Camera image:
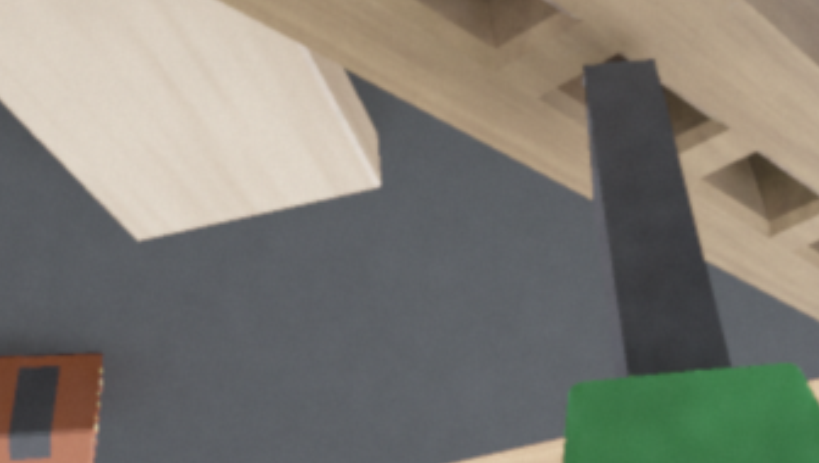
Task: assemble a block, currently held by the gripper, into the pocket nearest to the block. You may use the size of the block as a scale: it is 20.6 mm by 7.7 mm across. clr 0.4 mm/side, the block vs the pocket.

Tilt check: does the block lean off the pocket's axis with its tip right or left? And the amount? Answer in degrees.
right, 2°
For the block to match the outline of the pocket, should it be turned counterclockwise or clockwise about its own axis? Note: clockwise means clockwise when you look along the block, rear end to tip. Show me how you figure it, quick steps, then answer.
Across its tip, its midline runs from (588, 141) to (657, 134)
Matched to the pocket, that would run from (595, 155) to (651, 119)
So it's rolled about 34° clockwise
Answer: counterclockwise
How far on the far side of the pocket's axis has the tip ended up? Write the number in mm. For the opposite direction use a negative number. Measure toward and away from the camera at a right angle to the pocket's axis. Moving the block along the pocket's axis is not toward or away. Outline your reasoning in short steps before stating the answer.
Tip at (623, 137), pocket at (638, 113)
Gap along the axis ≈ 4.1 mm
Pushed straight in, it lands at (615, 106)
Its miss has a component of 13.1 px toward the camera
Scale that way ≈ 4.54 px/mm
Offset = 13.1 / 4.54 = 2.9 mm
Answer: -2.9
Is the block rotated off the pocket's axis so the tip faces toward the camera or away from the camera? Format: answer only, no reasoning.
away
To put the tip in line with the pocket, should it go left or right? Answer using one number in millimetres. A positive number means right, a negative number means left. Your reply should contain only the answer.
2.4
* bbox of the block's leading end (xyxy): [582, 57, 660, 211]
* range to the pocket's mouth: 12.7 cm
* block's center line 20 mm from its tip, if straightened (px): (667, 316)
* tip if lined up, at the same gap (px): (647, 145)
